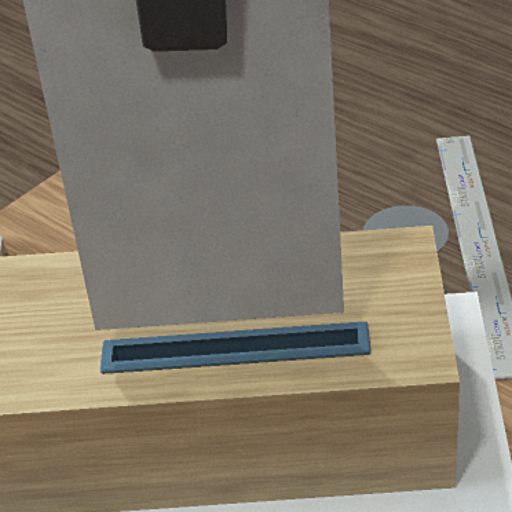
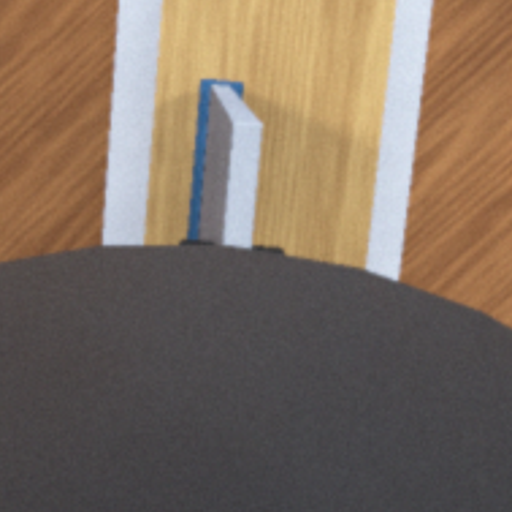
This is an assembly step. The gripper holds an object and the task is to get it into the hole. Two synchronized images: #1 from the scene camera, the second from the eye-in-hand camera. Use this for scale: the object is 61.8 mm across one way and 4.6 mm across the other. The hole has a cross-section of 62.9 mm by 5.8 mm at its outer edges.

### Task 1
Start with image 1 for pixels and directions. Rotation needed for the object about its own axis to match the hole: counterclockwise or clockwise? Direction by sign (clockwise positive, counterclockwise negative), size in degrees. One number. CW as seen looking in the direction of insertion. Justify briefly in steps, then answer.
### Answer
Across its tip, its midline runs from [96, 324] to [343, 307]
Matched to the hole, that would run from [96, 324] to [343, 307]
So it's rolled about 0°
Final answer: 0

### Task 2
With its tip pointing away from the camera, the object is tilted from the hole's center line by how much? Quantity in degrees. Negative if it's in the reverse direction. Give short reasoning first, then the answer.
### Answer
Tip at [219, 316]
50 mm back along its center line: [196, 142]
If it were straight, that would be at [195, 152]
The difference has a component of 9.6 px away from the camera
At about 2.64 px/mm, that's 9.6 / 2.64 = 3.6 mm
Its back end leans asin(3.6 / 50) = 4° that way, so its tip points toward the camera
Final answer: -4

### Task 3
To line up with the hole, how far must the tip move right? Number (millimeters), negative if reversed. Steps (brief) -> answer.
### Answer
Tip at [219, 316], hole at [235, 345]
Gap along the axis ≈ 10.4 mm
Pushed straight in, it lands at [224, 345]
Its miss has a component of 10.6 px left
Scale that way ≈ 3.93 px/mm
Offset = 10.6 / 3.93 = 2.7 mm
Final answer: 2.7

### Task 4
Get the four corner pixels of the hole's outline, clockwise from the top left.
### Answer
[112, 345], [357, 328], [359, 344], [111, 361]

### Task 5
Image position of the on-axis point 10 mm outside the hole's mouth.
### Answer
[230, 316]

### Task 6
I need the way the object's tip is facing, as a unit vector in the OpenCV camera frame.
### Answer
[0.05, 0.76, 0.65]

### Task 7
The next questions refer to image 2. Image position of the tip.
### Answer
[210, 206]

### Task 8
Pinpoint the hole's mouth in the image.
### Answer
[210, 210]

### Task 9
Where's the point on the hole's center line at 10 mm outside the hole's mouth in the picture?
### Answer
[209, 217]

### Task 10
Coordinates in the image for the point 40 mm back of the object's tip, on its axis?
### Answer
[216, 239]

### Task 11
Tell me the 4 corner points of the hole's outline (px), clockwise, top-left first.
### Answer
[210, 90], [232, 92], [211, 325], [190, 323]

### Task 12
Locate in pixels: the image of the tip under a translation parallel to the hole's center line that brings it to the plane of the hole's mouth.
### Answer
[211, 200]

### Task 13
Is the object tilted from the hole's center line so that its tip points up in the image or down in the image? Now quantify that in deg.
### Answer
Up, 1°
